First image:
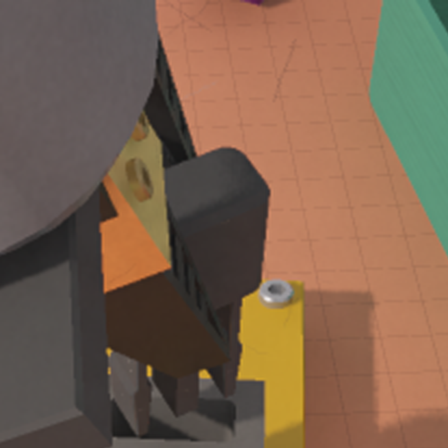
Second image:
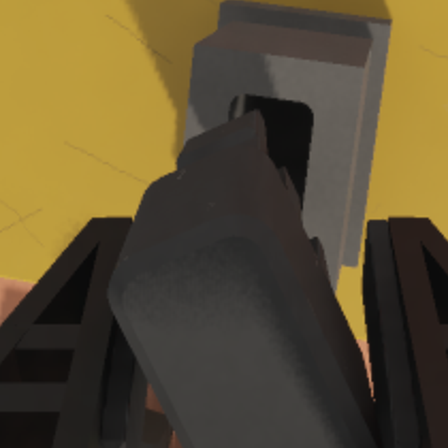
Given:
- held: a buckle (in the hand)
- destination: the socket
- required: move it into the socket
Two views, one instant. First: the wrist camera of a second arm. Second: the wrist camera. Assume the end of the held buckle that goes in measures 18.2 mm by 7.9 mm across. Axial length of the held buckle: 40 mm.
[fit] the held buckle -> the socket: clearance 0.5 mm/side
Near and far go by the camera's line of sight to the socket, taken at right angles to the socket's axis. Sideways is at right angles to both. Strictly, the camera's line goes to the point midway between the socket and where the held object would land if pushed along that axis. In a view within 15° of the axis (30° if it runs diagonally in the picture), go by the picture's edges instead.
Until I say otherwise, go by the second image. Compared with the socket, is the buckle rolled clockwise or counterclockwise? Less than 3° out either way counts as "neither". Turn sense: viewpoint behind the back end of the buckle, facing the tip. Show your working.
Across its tip, its midline runs from [220, 212] to [291, 180]
Matched to the socket, that would run from [216, 192] to [295, 200]
So it's rolled about 31° counterclockwise
=> Counterclockwise
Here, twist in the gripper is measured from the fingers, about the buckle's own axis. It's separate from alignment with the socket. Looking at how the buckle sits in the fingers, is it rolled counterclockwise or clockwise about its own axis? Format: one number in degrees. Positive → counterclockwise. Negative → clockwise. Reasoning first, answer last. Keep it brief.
Across its tip, its midline runs from [220, 212] to [291, 180]
Square in the fingers, that would run from [216, 196] to [295, 196]
So it's rolled about 24° counterclockwise
=> 24
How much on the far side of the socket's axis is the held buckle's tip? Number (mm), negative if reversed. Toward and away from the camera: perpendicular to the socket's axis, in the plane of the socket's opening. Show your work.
The second image: tip at [255, 196], socket at [262, 186]
The first image: tip at [174, 395], socket at [171, 418]
Let g be the gap along the axis, d the offset away from the second image's camera, and s the offset to the right in the second image
s ≈ -0.1 mm
In the second image it looks 1.2 mm out along the axis: 0.31 g + 0.95 d = 1.2
In the first image it looks 3.3 mm out along the axis: 0.7 g + 0.27 d - 0.66 s = 3.3
Solving: g = 4.7 mm, d = -0.3 mm
=> -0.3
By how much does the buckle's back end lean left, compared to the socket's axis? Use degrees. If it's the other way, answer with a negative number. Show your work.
Tip at [255, 196]
30 mm back along its center line: [254, 326]
If it were straight, that would be at [190, 316]
The difference has a component of 61.2 px right
At about 14.23 px/mm, that's 61.2 / 14.23 = 4.3 mm
Its back end leans asin(4.3 / 30) = 8° that way, so its tip points left
=> -8
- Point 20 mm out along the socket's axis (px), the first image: [175, 316]
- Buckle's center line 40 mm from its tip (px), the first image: [178, 197]
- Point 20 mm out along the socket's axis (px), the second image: [227, 250]
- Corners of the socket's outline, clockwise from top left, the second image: [230, 91], [315, 104], [293, 278], [211, 265]
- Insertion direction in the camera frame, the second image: [0.15, -0.16, 0.97]
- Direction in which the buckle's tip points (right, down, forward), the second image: [0.00, -0.19, 0.98]
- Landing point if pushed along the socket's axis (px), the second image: [262, 183]
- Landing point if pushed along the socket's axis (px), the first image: [173, 418]
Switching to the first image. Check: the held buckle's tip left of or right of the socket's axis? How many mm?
Right, 0.3 mm
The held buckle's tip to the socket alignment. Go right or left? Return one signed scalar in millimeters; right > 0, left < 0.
-0.3
